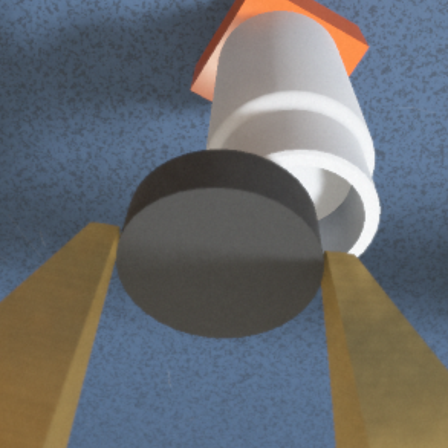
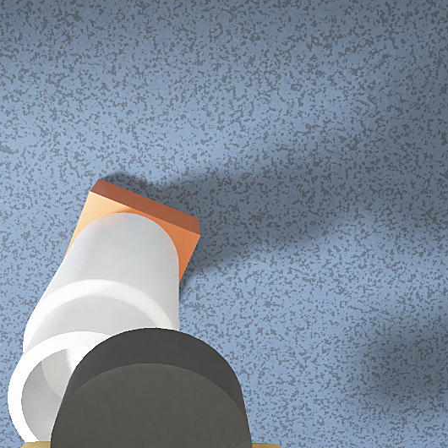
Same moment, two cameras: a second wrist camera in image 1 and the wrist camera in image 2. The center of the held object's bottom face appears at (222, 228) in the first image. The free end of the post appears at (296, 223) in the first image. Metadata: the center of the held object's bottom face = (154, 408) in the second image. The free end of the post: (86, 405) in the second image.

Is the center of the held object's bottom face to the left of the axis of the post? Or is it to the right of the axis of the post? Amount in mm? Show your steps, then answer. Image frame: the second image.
Leading end at (154, 408), post at (86, 405)
Gap along the axis ≈ 2.7 mm
Pushed straight on, it lands at (154, 400)
Its miss has a component of 66.6 px to the right
Scale that way ≈ 4.54 px/mm
Offset = 66.6 / 4.54 = 14.7 mm
Answer: 14.7 mm right

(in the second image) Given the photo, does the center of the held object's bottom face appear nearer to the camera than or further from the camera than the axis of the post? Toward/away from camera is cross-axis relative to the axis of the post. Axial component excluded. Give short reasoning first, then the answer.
The second image: leading end at (154, 408), post at (86, 405)
The first image: leading end at (222, 228), post at (296, 223)
Let g be the gap along the axis, d the offset away from the second image's camera, and s the offset to the right in the second image
s ≈ 14.7 mm
In the second image it looks -2.7 mm out along the axis: 0.6 g + 0.8 d - 0.08 s = -2.7
In the first image it looks -0.5 mm out along the axis: 0.61 g - 0.72 d - 0.34 s = -0.5
Solving: g = 2.7 mm, d = -3.9 mm
Answer: nearer
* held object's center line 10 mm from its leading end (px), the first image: (220, 259)
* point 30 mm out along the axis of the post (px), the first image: (307, 327)
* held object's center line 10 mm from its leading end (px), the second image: (151, 440)
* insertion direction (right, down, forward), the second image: [0.02, -0.24, 0.97]
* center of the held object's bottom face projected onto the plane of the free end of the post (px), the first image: (222, 220)
